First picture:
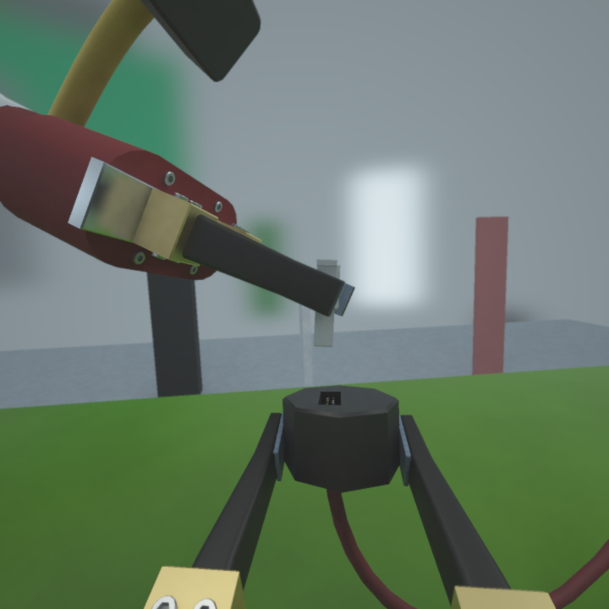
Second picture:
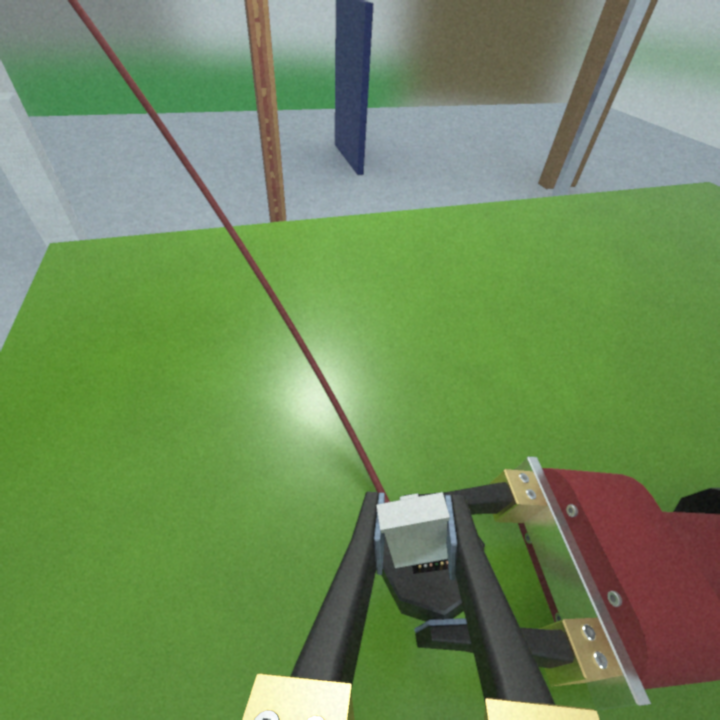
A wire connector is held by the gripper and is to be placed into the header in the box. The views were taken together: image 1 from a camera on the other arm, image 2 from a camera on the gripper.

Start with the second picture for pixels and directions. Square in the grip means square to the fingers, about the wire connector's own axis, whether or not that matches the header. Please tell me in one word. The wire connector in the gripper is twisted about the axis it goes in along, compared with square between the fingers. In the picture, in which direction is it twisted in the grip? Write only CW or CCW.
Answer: CCW
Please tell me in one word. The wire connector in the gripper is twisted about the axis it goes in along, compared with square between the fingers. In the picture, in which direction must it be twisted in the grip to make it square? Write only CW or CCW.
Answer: CW
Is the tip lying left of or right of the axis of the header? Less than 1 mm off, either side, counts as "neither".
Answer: Left
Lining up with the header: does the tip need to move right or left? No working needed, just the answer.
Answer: Right
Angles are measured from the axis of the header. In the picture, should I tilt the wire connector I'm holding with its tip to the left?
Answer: Yes
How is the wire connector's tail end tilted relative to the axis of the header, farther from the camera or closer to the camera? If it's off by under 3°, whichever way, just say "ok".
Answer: ok
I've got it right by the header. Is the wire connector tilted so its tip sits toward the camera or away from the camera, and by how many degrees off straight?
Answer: Tip toward the camera, 2°
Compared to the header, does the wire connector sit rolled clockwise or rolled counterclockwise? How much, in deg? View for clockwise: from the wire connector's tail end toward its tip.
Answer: Counterclockwise, 1°
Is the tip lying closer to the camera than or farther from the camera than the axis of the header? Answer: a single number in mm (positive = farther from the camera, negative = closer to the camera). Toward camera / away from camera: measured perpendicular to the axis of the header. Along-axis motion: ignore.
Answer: -4.0
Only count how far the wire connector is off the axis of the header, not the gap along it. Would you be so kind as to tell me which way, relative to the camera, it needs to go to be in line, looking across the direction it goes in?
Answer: Away from the camera
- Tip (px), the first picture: [323, 345]
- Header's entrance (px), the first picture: [330, 397]
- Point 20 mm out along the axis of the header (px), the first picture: [328, 338]
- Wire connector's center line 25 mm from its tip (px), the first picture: [326, 277]
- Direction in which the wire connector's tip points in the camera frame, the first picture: [-0.05, 0.99, -0.10]
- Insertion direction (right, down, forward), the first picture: [0.02, 1.00, -0.04]
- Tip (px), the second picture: [419, 552]
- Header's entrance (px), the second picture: [436, 559]
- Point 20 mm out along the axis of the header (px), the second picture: [438, 539]
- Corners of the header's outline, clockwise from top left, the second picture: [409, 552], [458, 545], [463, 567], [413, 574]
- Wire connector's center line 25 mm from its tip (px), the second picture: [413, 518]
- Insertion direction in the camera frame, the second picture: [0.10, 0.69, 0.72]
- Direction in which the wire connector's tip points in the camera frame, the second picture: [0.18, 0.72, 0.67]
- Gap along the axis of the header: 16.9 mm
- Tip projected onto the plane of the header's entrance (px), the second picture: [419, 568]
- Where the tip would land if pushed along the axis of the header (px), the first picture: [324, 393]
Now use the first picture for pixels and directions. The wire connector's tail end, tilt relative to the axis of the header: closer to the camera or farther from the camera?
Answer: Farther
